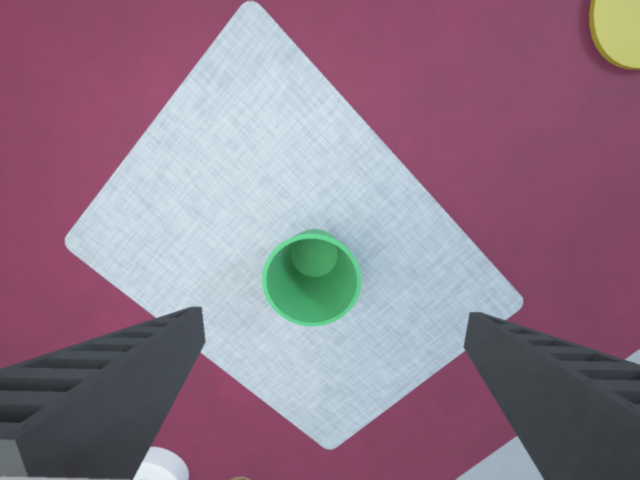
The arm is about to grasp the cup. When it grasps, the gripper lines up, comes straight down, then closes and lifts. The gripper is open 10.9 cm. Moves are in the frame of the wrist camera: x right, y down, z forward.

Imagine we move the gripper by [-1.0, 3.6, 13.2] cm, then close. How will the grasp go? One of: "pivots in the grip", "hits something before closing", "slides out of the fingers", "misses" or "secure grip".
slides out of the fingers

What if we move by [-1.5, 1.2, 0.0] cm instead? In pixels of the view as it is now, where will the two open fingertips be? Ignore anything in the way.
[167, 353] and [429, 358]

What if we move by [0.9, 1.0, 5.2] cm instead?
[256, 312] and [433, 316]

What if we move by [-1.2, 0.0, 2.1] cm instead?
[198, 310] and [417, 315]

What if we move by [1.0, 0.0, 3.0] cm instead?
[247, 306] and [453, 310]
